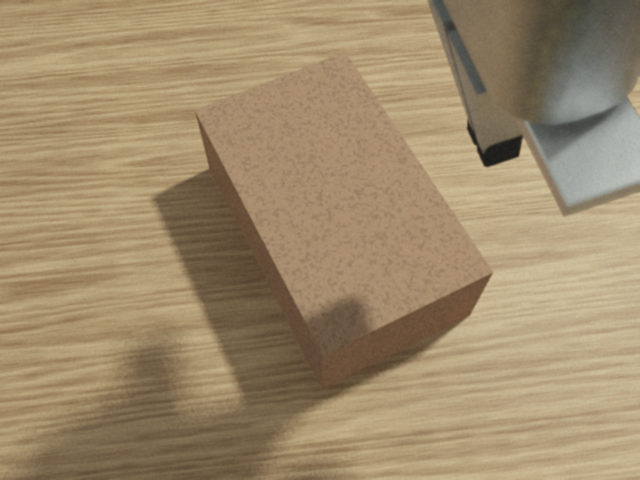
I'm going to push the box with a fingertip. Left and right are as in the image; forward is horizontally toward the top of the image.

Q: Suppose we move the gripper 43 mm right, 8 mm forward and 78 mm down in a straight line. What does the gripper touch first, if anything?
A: Nothing
